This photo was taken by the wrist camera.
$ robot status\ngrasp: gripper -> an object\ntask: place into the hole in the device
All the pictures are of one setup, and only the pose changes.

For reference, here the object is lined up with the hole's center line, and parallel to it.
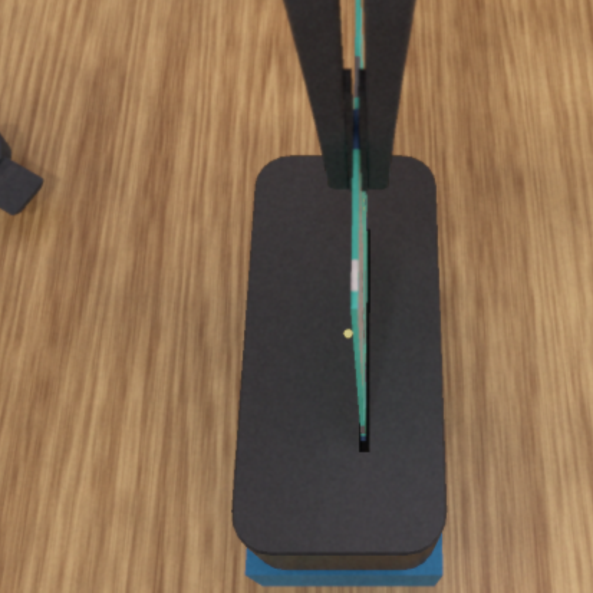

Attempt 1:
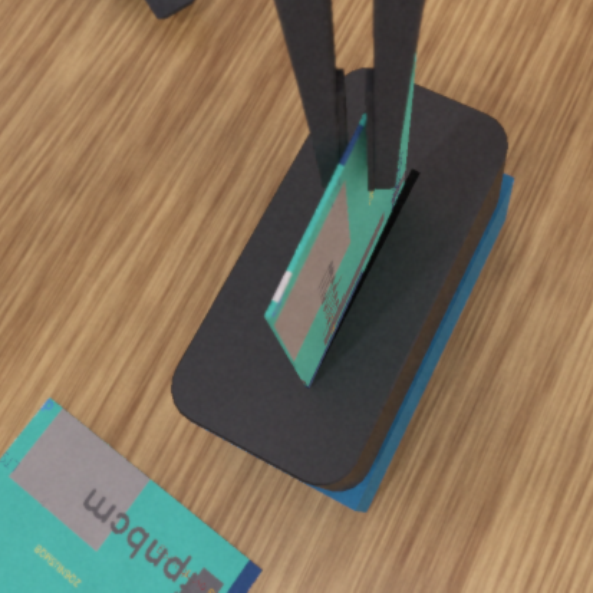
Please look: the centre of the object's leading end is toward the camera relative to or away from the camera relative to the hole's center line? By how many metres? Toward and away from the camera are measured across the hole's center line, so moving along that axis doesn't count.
0.003 m toward

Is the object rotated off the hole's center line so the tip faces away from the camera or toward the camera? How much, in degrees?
2° away

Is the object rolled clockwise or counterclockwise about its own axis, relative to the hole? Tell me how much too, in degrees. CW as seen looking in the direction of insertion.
3° counterclockwise

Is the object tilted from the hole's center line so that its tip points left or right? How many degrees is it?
3° left
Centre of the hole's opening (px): (365, 268)

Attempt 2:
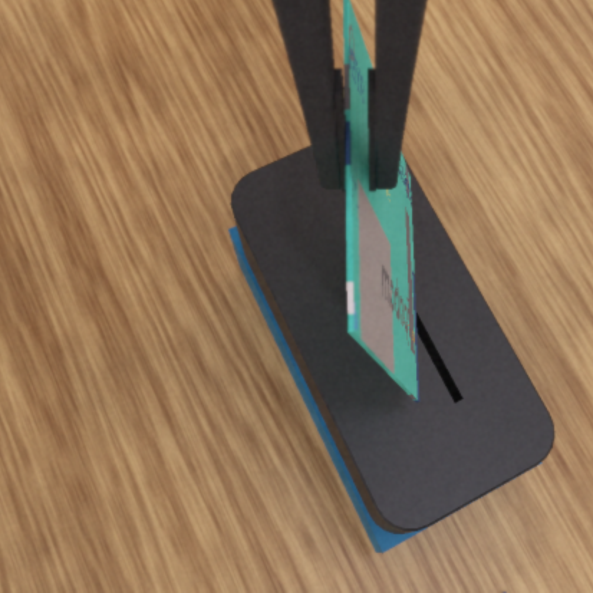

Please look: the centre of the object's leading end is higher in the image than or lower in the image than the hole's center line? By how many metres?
0.000 m

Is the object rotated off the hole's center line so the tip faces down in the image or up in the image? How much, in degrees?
2° up

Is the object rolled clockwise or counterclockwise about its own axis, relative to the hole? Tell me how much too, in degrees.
26° clockwise

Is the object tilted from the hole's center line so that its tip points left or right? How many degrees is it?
11° right
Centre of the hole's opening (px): (405, 300)

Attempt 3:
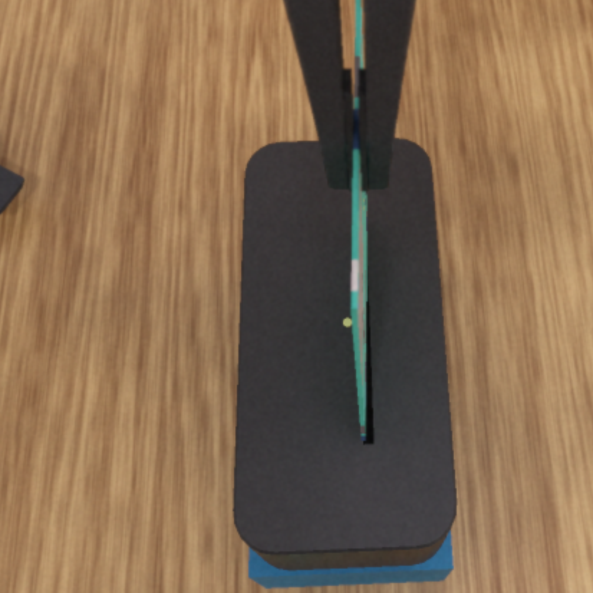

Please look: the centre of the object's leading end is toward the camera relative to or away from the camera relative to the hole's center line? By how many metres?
0.000 m

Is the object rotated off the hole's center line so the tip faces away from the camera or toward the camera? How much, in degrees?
0°

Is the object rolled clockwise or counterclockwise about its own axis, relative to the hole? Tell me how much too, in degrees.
2° clockwise

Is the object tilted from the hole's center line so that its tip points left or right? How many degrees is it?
0°
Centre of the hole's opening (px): (364, 322)

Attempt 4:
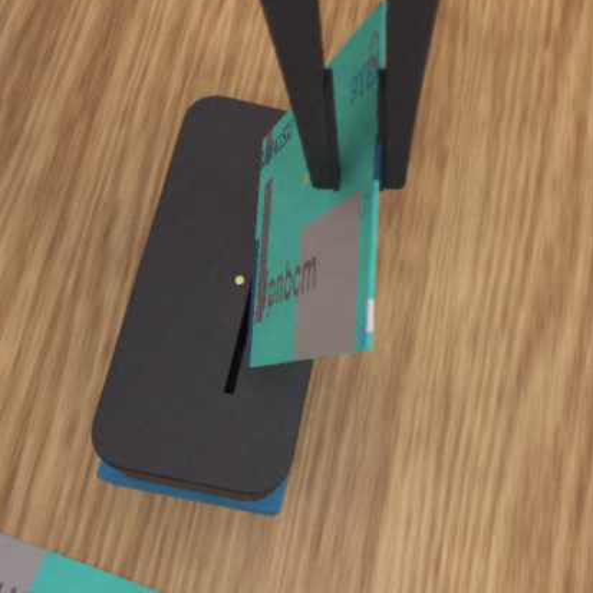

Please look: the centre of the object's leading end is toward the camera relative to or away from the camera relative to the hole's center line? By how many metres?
0.003 m away

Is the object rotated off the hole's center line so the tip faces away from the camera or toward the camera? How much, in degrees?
7° away

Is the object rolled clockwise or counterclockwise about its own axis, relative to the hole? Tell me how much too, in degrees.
10° counterclockwise

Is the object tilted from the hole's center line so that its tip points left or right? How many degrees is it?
11° left
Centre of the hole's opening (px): (255, 283)

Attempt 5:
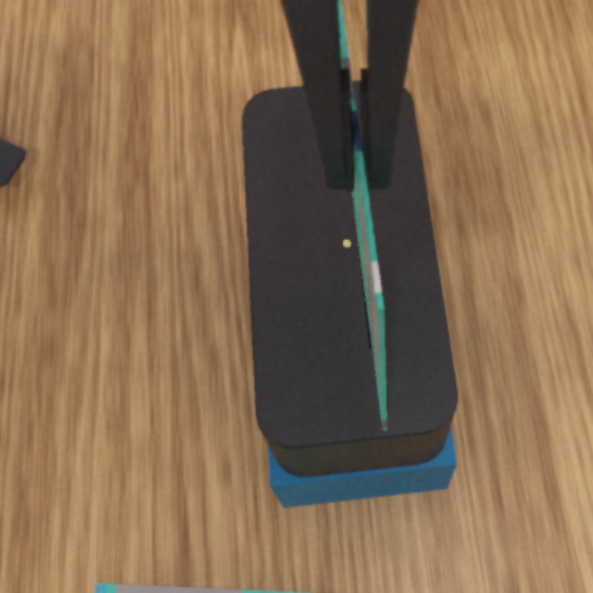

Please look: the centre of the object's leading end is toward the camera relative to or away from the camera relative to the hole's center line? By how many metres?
0.023 m toward

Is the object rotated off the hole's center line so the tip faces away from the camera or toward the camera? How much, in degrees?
1° away

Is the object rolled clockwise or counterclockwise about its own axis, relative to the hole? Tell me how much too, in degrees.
1° counterclockwise

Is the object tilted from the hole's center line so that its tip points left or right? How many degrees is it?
1° right
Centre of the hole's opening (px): (362, 242)
